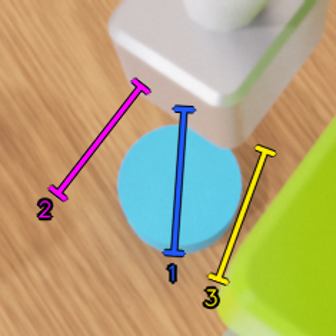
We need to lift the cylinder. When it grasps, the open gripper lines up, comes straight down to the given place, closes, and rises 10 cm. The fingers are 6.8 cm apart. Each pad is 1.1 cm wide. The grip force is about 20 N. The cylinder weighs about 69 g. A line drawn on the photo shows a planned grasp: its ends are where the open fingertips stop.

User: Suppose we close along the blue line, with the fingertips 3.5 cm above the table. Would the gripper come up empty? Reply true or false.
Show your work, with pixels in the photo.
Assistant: Open fingertips: [174, 253] and [184, 109]
Way in: clear.
Between the pads: nothing. They close 0.5 cm short of it.
Answer: true
